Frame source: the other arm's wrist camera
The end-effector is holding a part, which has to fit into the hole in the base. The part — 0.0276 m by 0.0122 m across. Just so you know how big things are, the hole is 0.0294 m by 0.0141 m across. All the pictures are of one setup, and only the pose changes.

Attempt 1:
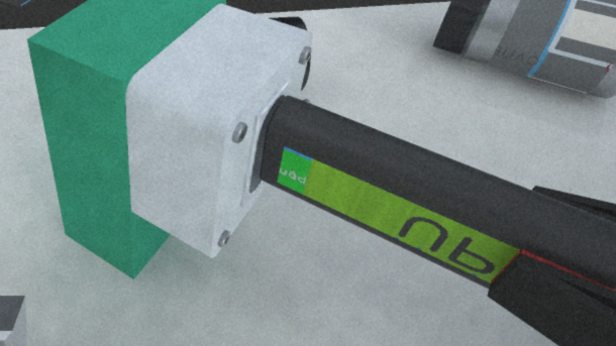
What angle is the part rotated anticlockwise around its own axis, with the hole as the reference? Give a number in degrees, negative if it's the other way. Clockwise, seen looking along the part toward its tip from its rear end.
10
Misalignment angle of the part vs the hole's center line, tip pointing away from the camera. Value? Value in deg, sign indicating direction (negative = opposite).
-2
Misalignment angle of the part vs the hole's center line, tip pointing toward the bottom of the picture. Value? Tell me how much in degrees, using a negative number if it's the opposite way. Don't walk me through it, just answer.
0

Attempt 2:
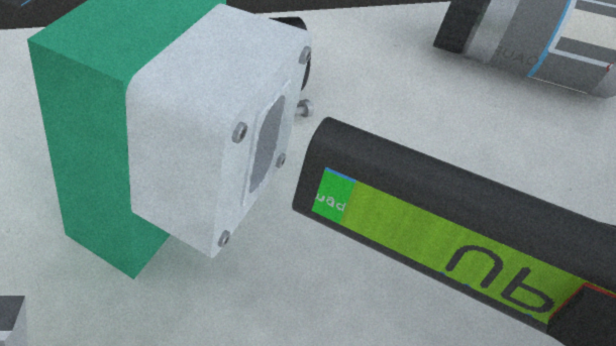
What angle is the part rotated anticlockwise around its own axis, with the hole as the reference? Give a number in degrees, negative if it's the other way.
0
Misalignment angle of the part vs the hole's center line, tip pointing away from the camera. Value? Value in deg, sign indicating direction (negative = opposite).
0
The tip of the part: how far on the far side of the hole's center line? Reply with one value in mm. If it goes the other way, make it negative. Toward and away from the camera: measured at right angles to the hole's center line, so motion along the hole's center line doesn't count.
0.0
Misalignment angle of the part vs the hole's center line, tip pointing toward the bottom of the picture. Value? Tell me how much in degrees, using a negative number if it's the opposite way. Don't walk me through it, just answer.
0

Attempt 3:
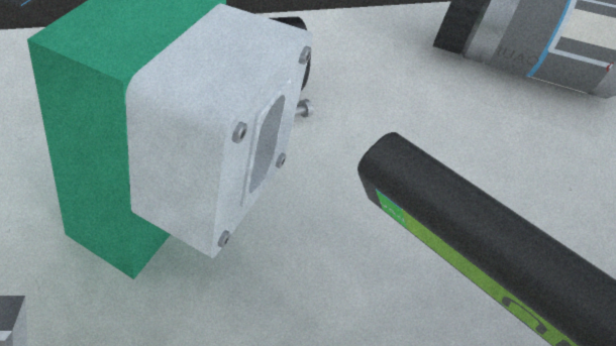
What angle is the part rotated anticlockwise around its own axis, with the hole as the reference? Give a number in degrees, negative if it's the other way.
32
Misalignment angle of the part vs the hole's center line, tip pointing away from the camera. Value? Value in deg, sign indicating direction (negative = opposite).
16
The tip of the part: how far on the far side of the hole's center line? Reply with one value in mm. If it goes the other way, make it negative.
4.3
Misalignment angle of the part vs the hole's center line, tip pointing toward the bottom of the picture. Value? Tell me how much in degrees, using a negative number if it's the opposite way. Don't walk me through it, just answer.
-15

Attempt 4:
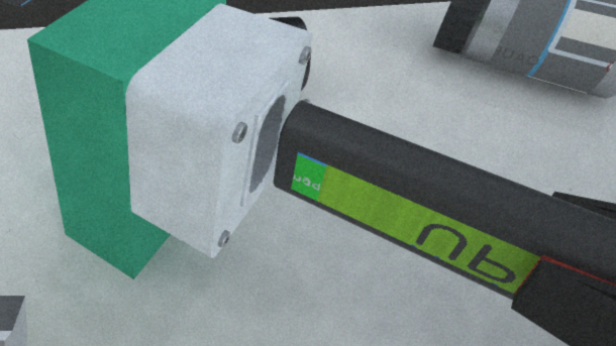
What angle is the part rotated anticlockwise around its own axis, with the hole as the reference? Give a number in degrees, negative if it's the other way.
9
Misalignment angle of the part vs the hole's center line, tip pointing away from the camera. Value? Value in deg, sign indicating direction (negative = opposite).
0
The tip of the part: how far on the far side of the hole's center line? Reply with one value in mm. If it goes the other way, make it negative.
0.5
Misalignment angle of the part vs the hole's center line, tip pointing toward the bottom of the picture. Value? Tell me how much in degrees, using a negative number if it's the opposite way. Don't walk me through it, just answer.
0

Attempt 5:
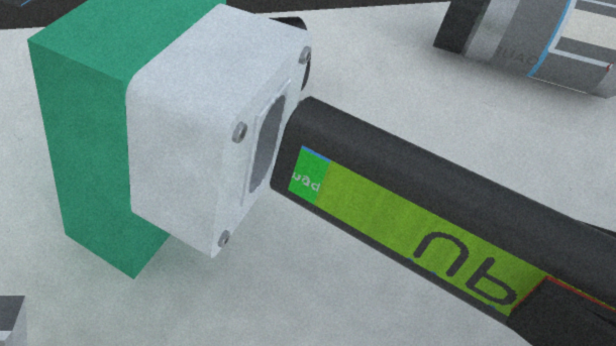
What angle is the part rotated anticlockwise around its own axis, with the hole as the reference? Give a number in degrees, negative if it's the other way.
0
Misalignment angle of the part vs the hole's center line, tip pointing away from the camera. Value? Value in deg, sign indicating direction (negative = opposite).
2
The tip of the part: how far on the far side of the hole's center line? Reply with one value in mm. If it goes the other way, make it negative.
-2.9
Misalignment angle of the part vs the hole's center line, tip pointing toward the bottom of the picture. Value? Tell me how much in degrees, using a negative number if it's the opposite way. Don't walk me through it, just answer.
-5

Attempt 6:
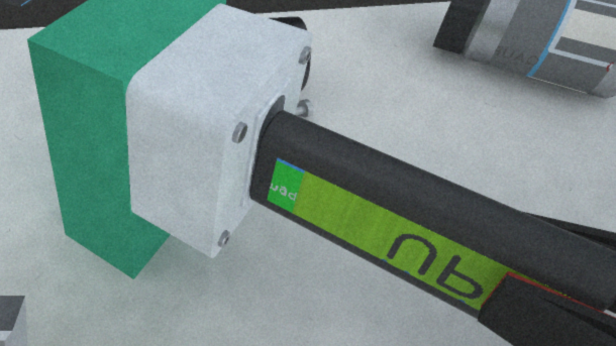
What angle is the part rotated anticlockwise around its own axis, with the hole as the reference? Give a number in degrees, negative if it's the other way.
0
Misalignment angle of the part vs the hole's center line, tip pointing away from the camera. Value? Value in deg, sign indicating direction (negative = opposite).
0
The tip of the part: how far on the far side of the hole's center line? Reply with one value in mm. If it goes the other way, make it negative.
0.8
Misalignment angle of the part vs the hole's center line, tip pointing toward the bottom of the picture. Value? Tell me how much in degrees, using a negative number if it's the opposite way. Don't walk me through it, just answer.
-1

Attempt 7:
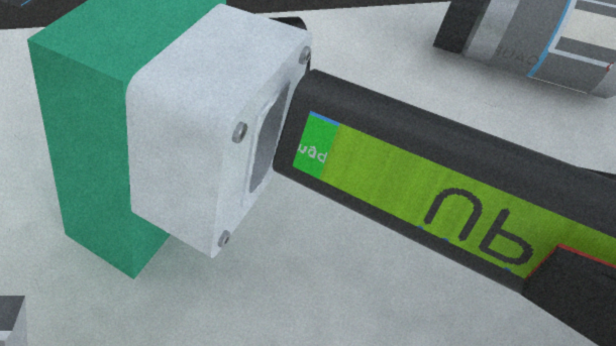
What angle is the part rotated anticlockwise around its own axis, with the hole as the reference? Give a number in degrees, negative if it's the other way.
-13
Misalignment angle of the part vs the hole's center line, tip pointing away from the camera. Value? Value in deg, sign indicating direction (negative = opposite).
3
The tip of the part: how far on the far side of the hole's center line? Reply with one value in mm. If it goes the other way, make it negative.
-2.5
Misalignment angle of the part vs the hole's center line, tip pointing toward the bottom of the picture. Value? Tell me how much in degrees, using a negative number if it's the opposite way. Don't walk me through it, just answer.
-2

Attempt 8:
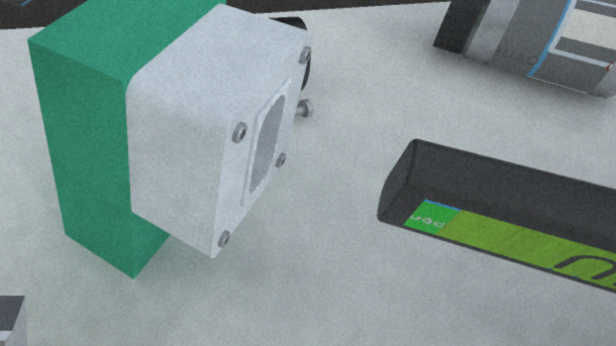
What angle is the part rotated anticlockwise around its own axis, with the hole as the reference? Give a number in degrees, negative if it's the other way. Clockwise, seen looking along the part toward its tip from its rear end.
18
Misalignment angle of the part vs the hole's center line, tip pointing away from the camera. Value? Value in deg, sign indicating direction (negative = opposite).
-10
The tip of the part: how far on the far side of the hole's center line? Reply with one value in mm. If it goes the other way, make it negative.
1.8
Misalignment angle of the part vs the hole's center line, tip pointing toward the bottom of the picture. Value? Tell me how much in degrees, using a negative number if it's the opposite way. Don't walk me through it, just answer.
8
